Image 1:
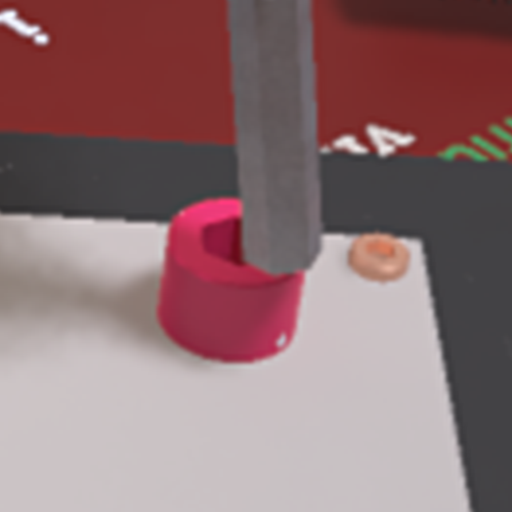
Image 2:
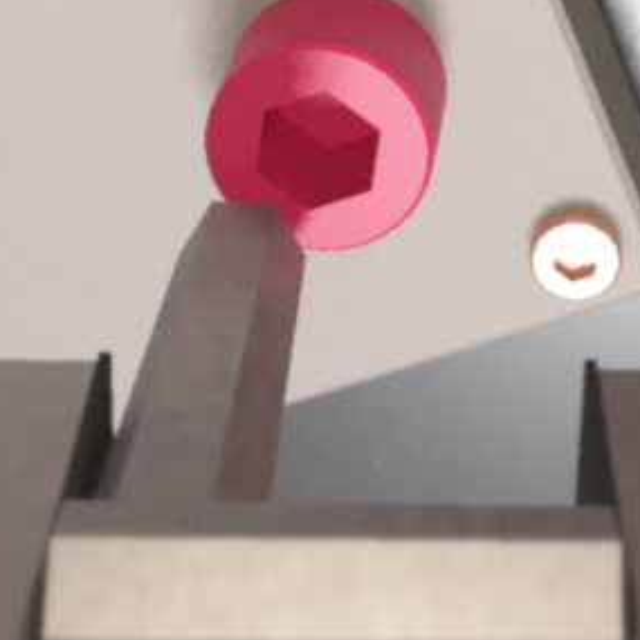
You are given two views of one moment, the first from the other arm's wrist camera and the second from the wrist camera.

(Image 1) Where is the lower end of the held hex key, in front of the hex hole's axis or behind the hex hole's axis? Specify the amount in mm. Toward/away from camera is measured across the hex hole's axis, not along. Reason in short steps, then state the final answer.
Image 1: leading end at (283, 259), hex hole at (238, 240)
Image 2: leading end at (243, 252), hex hole at (318, 151)
Let g be the gap along the axis, d the offset away from image 1's camera, and s the offset to the right in image 1
s ≈ 5.0 mm
In image 1 it looks -1.2 mm out along the axis: 0.79 g + 0.61 d - 0.01 s = -1.2
In image 2 it looks -2.7 mm across the axis (right is positive): 0.87 d + 0.49 s = -2.7
Solving: g = 3.1 mm, d = -5.9 mm
Final answer: In front, 5.9 mm

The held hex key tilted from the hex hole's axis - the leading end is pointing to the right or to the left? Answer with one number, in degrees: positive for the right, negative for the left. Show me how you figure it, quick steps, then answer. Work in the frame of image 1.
Leading end at (283, 259)
20 mm back along its center line: (274, 88)
If it were straight, that would be at (309, 105)
The difference has a component of 37.7 px to the left
At about 10.07 px/mm, that's 37.7 / 10.07 = 3.7 mm
Its back end leans asin(3.7 / 20) = 11° that way, so its leading end points to the right
Final answer: 11

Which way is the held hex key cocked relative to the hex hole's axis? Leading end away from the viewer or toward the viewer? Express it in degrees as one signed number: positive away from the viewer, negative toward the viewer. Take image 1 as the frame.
-8

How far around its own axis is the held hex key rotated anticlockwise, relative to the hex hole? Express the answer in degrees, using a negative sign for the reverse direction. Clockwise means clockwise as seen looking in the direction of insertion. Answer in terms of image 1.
-23
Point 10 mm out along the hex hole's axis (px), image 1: (249, 167)
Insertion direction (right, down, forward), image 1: [0.00, 0.80, 0.60]
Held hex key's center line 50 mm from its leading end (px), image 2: (169, 547)
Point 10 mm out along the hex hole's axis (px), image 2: (296, 219)
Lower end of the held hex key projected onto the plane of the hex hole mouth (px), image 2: (251, 231)
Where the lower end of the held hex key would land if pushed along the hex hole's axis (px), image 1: (279, 281)

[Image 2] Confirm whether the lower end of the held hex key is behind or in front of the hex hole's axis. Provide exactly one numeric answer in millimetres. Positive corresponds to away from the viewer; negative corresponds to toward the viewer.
7.3
